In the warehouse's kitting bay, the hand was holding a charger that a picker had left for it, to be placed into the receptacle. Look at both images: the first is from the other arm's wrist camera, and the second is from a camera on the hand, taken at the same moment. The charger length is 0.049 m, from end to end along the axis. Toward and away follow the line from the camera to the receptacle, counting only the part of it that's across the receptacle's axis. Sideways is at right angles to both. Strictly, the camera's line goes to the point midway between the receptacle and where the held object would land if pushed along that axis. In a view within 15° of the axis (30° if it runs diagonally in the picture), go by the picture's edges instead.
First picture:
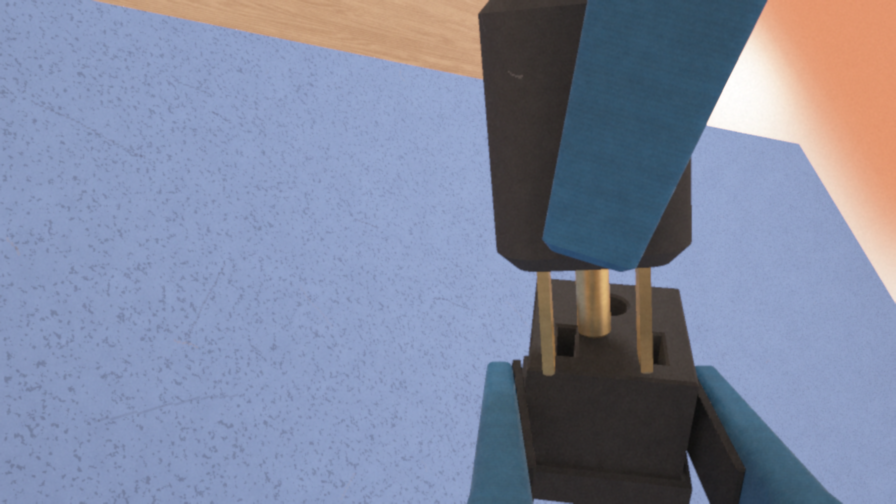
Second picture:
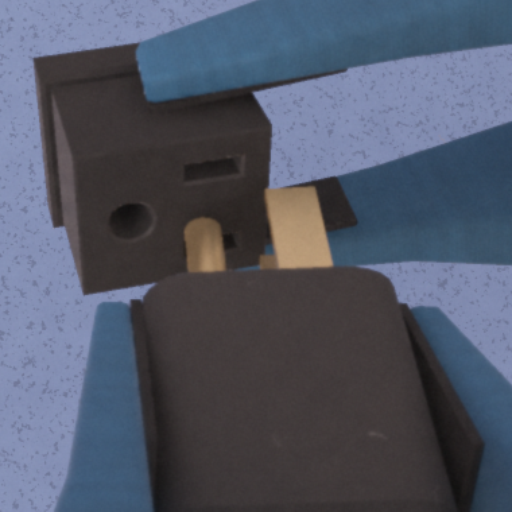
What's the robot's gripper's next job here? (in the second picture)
Swing the charger's rear end 12.5 degrees to the right and 3.2 degrees nearer to the camera, pivoting on its tip. Move the charger 8.1 mm to the left and 5.3 mm nearer to the camera. Then guide it straight in.
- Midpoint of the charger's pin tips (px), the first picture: (595, 349)
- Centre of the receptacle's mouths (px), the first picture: (609, 324)
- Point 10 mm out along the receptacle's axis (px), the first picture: (616, 267)
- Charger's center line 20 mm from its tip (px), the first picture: (589, 212)
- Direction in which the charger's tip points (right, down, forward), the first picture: [0.09, 0.95, 0.29]
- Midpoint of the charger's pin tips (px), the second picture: (246, 225)
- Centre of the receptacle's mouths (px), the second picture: (175, 215)
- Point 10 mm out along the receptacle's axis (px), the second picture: (195, 264)
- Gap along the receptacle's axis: 1.7 mm
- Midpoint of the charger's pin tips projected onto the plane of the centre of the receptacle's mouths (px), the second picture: (243, 218)
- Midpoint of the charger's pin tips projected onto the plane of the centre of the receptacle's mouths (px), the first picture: (594, 359)
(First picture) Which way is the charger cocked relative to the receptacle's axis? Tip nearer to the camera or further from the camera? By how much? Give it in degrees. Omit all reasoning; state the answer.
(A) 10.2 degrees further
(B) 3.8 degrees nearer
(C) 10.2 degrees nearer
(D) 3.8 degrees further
C
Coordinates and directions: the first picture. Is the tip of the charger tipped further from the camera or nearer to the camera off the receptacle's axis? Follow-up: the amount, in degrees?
Nearer, 10.2 degrees
